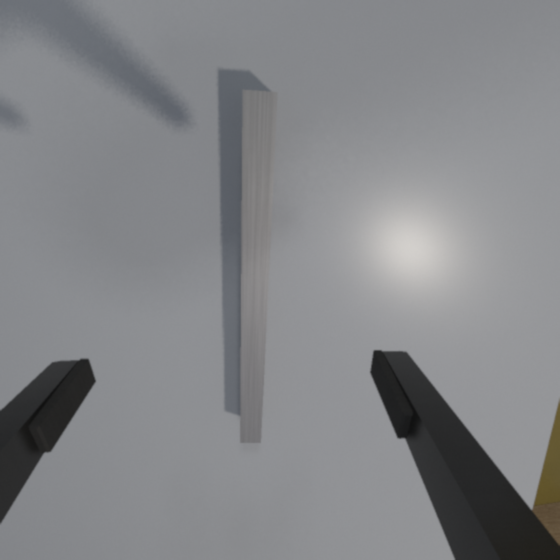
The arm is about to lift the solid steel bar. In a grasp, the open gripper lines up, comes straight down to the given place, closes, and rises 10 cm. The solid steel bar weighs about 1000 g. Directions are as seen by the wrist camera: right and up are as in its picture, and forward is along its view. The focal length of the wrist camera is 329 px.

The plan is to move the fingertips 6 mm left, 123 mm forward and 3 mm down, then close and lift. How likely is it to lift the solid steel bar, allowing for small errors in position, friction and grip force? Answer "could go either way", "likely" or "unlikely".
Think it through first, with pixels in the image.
Open fingertips: [190, 322] and [311, 319]
Their height above the table: 39 mm
Way in: clear.
Between the pads: nothing. They close 11 mm short of it.
Answer: unlikely

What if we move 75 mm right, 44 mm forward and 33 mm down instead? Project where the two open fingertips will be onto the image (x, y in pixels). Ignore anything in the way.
[332, 420] and [518, 413]

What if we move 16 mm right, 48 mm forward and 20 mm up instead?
[193, 293] and [377, 289]

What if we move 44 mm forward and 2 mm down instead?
[153, 345] and [342, 340]
